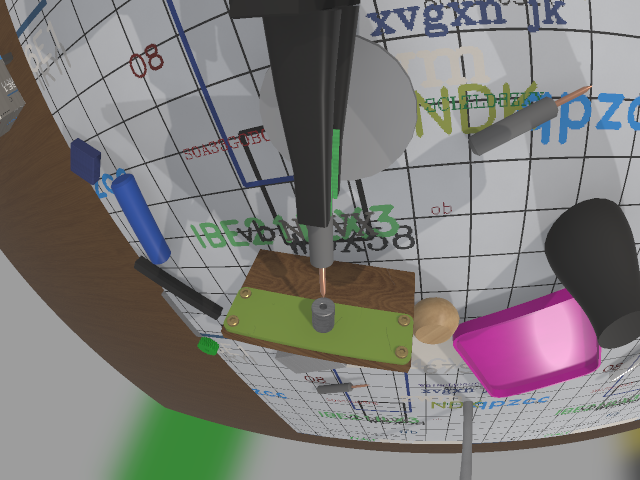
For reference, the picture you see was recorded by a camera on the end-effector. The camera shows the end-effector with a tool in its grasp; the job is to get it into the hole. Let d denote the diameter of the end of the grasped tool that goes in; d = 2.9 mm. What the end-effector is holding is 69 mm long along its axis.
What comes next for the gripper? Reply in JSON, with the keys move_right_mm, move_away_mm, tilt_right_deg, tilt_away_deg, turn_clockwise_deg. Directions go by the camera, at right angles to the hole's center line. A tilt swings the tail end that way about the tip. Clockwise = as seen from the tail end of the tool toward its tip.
{"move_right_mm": 0.0, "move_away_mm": 1.6, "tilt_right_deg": 2, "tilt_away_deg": -4, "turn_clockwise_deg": 0}
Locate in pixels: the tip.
(323, 297)
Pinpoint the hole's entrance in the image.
(323, 306)
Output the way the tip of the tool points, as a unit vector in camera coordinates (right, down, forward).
[0.04, 0.78, 0.62]
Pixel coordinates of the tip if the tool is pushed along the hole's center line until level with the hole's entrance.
(323, 308)
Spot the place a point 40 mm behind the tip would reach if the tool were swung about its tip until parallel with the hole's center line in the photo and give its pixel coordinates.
(323, 235)
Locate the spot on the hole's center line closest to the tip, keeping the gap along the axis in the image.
(323, 294)
